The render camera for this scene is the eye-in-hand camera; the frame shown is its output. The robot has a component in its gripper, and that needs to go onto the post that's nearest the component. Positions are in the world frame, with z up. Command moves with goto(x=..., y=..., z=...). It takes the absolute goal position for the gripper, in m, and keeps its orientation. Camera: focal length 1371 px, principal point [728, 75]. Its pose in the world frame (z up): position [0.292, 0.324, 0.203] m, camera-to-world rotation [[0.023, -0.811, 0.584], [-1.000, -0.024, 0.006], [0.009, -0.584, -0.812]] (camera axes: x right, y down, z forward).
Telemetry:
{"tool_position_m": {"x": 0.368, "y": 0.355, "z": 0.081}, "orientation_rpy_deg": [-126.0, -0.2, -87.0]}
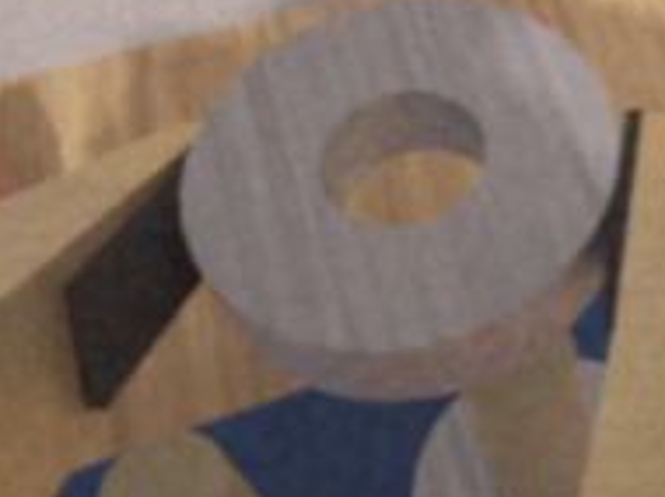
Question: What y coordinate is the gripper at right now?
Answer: 0.355 m
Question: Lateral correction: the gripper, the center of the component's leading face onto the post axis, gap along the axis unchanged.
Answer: goto(x=0.370, y=0.350, z=0.081)
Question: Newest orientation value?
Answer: [-126.0, -0.2, -87.0]
